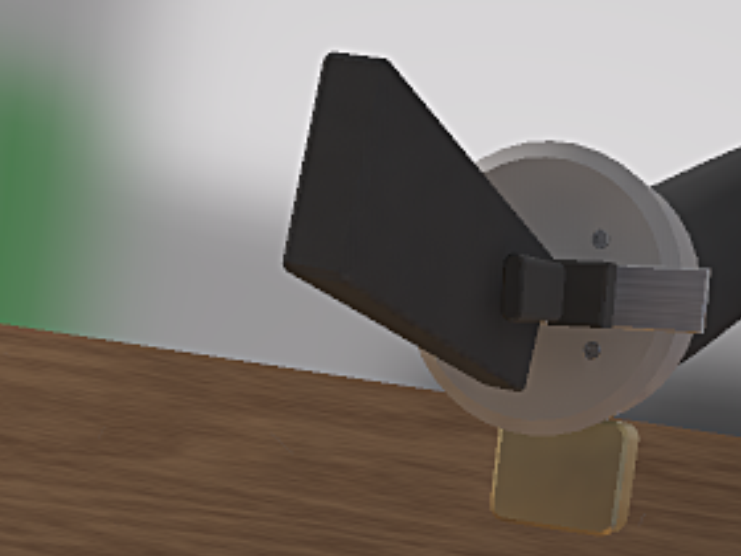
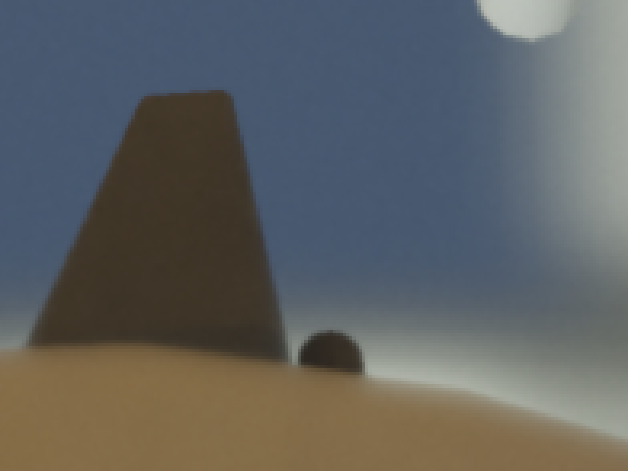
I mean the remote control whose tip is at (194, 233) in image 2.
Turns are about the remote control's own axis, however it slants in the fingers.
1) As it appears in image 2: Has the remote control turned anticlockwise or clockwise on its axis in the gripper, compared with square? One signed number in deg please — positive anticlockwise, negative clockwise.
7
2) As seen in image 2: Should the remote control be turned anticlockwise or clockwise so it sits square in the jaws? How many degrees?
Clockwise, 7°
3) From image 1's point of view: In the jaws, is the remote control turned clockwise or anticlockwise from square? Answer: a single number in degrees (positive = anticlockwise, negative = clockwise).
-7
